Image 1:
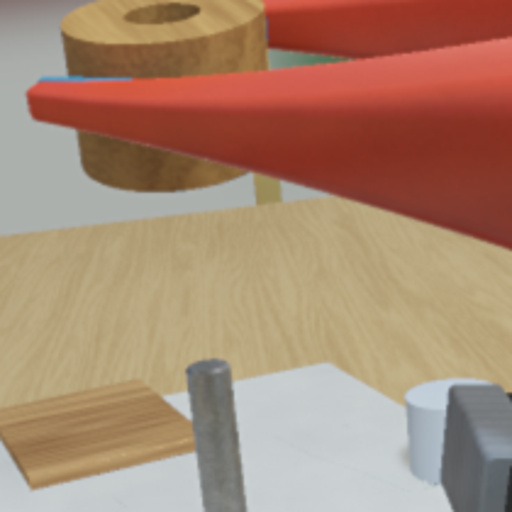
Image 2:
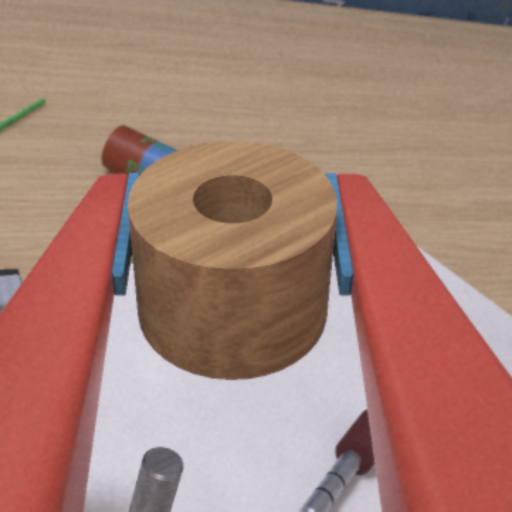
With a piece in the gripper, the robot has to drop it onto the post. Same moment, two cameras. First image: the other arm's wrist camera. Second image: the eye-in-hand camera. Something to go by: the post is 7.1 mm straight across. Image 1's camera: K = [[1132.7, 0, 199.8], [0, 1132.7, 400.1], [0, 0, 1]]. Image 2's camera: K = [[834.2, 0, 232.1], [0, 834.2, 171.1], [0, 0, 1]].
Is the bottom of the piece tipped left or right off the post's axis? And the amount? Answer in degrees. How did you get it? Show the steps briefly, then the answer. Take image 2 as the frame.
Bottom at [232, 307]
20 mm back along its center line: [232, 203]
If it were straight, that would be at [265, 196]
The difference has a component of 30.1 px left
At about 7.16 px/mm, that's 30.1 / 7.16 = 4.2 mm
Its tail end leans asin(4.2 / 20) = 12° that way, so its bottom points right
=> 12° right

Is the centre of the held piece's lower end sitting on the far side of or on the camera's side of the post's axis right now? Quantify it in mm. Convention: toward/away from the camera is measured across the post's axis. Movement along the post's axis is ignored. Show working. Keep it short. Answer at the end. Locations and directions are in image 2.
Image 2: bottom at [232, 307], post at [163, 461]
Image 1: bottom at [176, 155], post at [207, 364]
Let g be the gap along the axis, d the offset away from image 2's camera, and s the offset to the right in image 2
s ≈ 3.7 mm
In image 2 it looks 23.9 mm out along the axis: 0.68 g + 0.73 d - 0.01 s = 23.9
In image 1 it looks 31.8 mm out along the axis: 0.96 g + 0.15 d + 0.23 s = 31.8
Solving: g = 31.7 mm, d = 3.2 mm
=> 3.2 mm to the far side

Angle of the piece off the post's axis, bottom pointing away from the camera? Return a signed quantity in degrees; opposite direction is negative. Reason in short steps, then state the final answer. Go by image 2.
If it were straight, the piece would be seen about 54° from end-on
It's seen about 45° from end-on
Its tail end leans 54 - 45 = 9° towards the camera, so its bottom points away from the camera
=> 9

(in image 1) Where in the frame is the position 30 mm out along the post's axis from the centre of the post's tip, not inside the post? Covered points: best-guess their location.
[183, 169]

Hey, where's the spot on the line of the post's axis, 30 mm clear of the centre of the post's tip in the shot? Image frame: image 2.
[203, 321]

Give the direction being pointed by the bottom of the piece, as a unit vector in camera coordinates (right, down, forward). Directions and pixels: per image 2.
[0.00, 0.81, 0.58]

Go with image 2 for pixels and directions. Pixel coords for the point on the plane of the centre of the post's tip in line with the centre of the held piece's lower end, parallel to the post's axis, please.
[188, 453]

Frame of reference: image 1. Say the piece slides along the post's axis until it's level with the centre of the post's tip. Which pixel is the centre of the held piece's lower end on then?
[201, 356]
